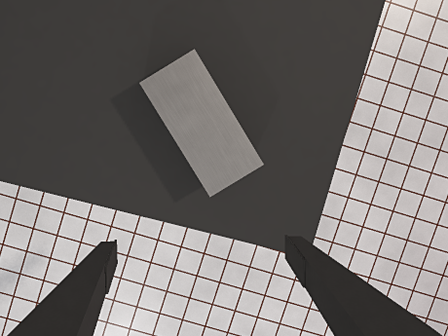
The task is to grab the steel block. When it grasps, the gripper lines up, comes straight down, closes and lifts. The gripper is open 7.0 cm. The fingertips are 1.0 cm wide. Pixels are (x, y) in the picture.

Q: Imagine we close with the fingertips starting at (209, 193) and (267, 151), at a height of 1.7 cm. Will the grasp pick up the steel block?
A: No.
